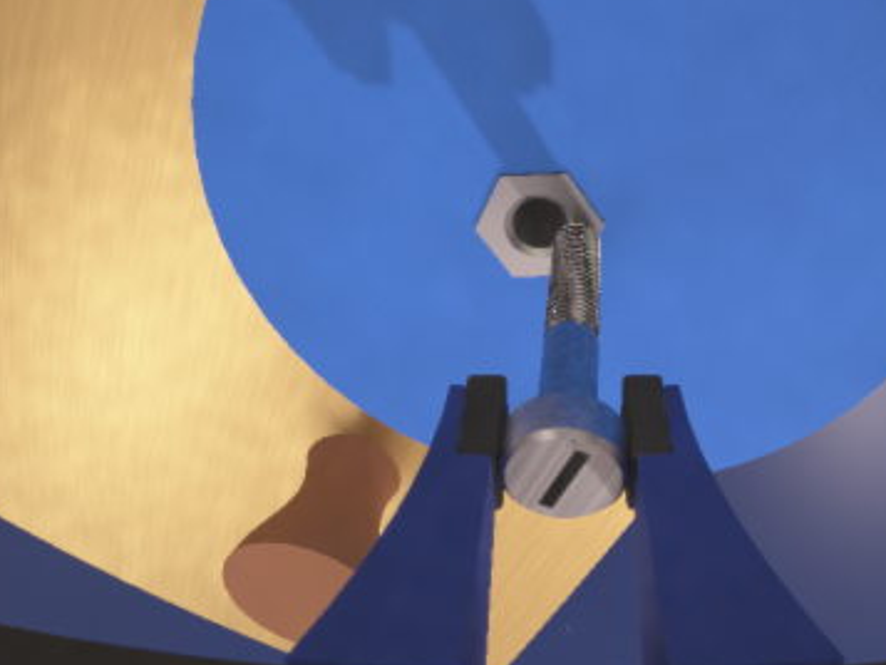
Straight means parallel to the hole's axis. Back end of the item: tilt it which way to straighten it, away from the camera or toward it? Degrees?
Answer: Toward the camera, 1.7°
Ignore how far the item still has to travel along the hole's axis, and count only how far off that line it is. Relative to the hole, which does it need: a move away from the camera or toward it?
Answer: toward
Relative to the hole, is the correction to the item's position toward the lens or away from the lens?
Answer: Toward the lens
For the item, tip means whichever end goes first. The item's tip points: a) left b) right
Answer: a
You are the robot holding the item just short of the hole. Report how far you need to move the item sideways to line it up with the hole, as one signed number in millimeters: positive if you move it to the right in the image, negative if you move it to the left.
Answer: -6.6 mm
